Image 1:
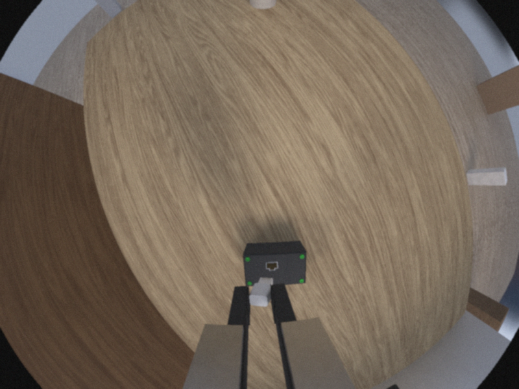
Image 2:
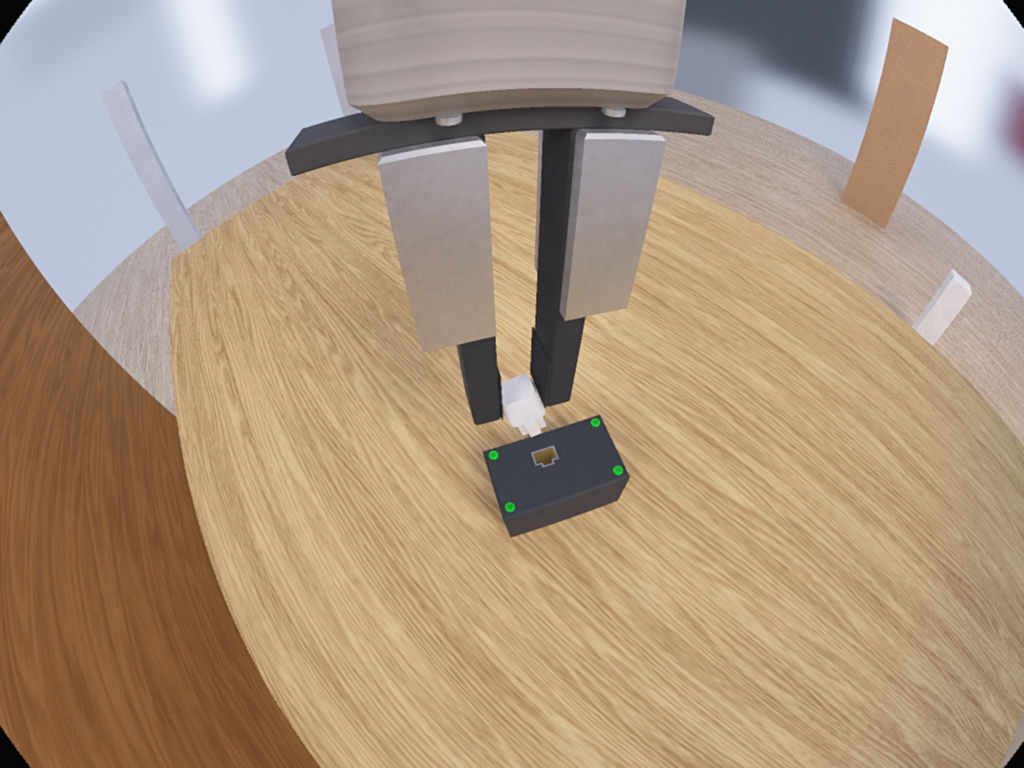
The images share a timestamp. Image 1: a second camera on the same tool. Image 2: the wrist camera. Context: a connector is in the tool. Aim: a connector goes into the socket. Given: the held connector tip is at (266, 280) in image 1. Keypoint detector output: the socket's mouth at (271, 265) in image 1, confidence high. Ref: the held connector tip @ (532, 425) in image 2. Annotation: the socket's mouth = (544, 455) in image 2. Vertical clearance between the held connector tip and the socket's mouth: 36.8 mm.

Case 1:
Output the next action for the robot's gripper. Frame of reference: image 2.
Swing the connector's rear end 10 deg to the right and 3 deg further from the camera, pivoting on its tip. Shift the connector 5.4 mm to the right and 0.9 mm further from the camera. Then guide it straight in.
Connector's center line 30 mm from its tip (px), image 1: (259, 298)
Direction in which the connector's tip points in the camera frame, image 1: [0.23, -0.05, 0.97]
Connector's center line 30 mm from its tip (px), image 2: (516, 394)
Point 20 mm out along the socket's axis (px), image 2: (544, 439)
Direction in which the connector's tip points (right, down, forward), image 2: [0.25, 0.51, 0.83]
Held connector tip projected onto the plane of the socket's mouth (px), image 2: (535, 457)
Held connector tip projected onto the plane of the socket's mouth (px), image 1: (267, 265)
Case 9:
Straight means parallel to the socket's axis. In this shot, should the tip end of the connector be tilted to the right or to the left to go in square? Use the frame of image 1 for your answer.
It should be tilted to the left.
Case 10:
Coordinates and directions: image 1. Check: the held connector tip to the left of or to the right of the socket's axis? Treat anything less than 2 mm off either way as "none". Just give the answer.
Left
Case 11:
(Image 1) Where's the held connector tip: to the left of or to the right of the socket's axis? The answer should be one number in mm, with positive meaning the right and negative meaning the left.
-5.4
